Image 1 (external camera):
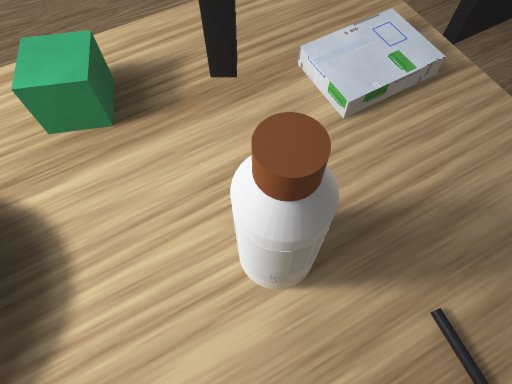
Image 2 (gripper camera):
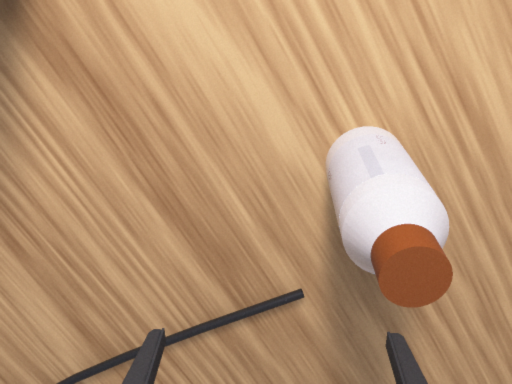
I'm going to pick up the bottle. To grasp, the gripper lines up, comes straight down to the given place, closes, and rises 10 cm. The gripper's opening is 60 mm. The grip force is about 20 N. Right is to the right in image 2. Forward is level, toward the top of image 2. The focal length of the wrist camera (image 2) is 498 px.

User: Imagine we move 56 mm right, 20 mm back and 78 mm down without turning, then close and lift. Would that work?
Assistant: Yes

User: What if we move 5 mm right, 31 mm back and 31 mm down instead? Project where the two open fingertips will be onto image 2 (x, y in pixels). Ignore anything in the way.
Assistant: (203, 345) and (373, 348)

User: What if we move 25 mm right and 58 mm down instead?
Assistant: (261, 232) and (422, 234)

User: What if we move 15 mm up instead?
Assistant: (152, 377) and (399, 382)
